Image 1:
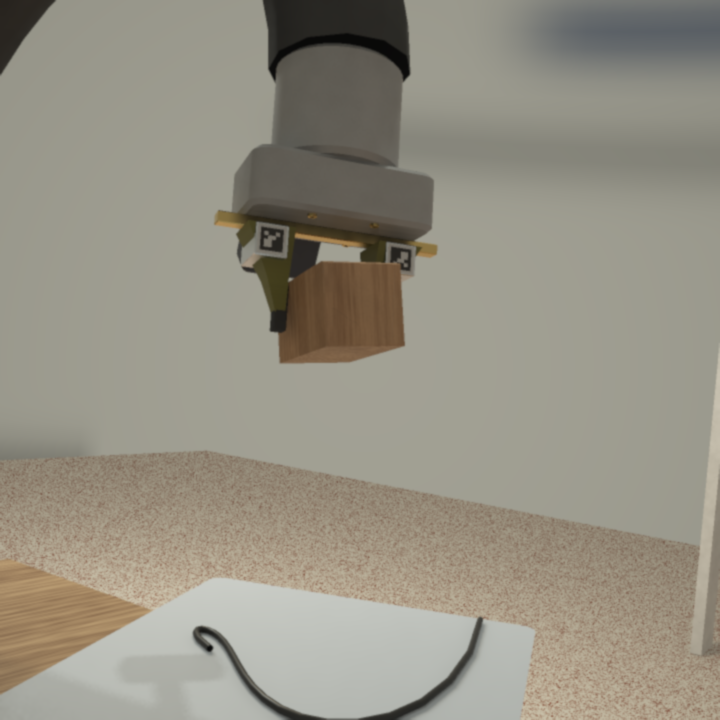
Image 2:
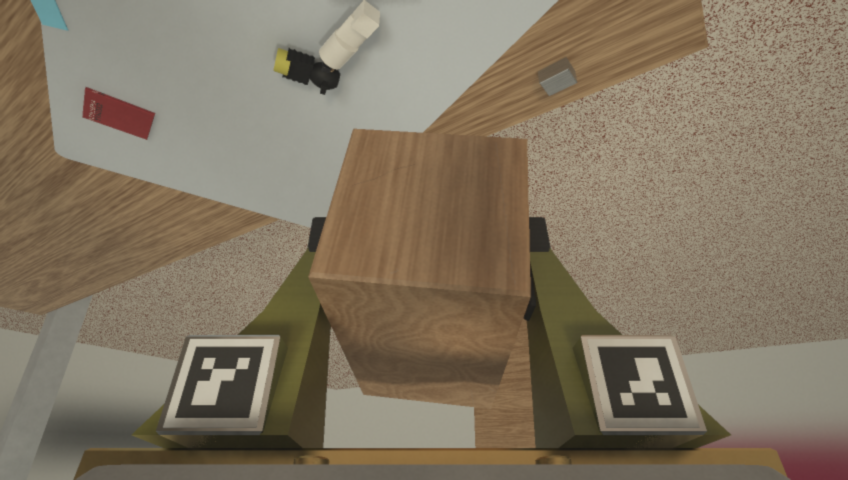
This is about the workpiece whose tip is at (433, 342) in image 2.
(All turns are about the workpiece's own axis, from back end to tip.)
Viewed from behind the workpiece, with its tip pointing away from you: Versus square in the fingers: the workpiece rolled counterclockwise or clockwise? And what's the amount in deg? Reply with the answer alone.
clockwise, 7 degrees
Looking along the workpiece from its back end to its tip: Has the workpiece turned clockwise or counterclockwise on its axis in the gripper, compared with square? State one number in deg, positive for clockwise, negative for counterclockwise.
7
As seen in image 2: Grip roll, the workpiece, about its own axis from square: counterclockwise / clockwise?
clockwise
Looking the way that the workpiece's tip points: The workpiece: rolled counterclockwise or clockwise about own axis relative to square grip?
clockwise
